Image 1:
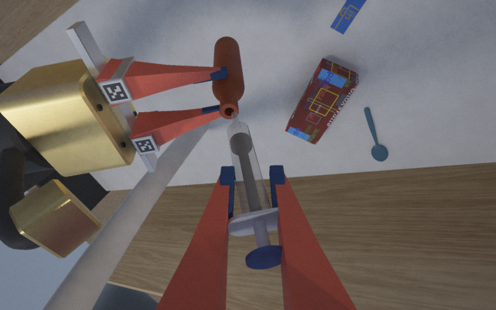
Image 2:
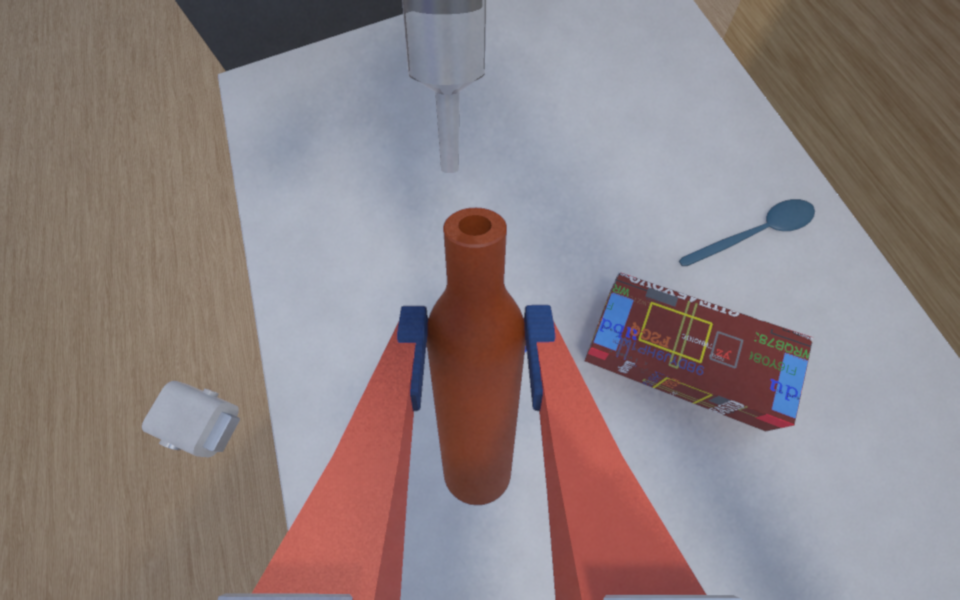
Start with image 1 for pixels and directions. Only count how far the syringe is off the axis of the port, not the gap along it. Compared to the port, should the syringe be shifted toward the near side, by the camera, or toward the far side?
Toward the far side, 5.3 mm.

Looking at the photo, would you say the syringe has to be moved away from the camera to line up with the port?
Yes

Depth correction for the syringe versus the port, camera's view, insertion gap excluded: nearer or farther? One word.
farther

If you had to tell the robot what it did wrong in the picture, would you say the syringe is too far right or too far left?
I'd say it's too far right.

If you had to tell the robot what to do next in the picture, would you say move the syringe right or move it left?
I'd say move it left.

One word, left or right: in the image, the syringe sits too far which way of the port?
right

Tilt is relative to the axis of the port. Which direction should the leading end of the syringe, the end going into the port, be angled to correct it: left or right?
right

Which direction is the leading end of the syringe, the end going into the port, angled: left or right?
left
